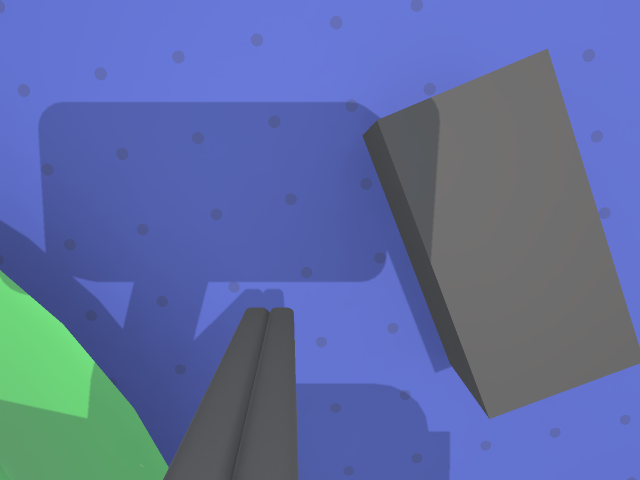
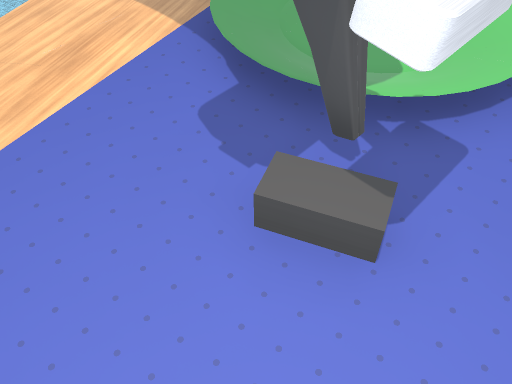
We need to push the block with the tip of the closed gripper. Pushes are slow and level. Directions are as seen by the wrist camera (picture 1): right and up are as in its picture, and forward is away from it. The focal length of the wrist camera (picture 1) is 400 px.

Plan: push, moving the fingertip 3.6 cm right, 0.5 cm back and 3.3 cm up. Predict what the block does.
It slides, and turns clockwise by about 30° (seen from above).

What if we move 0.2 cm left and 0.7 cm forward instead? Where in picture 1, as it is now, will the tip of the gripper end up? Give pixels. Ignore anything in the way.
(266, 326)

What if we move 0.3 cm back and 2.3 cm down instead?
(269, 453)

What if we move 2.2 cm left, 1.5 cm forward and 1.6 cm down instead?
(189, 383)
